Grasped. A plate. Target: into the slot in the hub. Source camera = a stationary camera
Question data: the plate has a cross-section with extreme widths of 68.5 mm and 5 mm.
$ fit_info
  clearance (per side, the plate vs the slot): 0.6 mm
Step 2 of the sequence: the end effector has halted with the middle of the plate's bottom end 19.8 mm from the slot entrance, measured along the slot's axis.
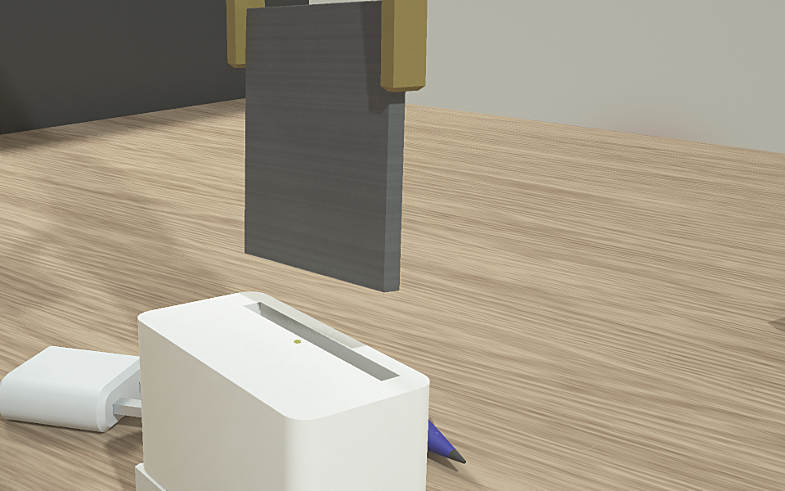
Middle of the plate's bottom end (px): (315, 270)
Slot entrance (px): (315, 337)
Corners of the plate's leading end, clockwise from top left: (244, 253), (258, 252), (399, 290), (383, 292)
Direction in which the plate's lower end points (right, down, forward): [-0.03, 0.99, 0.15]
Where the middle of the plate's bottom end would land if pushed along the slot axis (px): (315, 337)
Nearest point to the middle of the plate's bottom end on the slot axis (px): (315, 270)
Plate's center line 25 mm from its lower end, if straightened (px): (315, 182)
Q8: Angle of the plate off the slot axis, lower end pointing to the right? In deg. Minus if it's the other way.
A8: -1
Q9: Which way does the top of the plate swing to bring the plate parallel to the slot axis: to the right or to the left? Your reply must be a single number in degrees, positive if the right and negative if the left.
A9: -1
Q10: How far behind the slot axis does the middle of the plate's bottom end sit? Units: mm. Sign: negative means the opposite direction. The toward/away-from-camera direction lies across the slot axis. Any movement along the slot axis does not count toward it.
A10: 0.1
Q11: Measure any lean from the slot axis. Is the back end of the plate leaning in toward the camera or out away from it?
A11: away
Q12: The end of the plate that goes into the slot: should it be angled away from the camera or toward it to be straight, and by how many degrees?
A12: Away from the camera, 7°
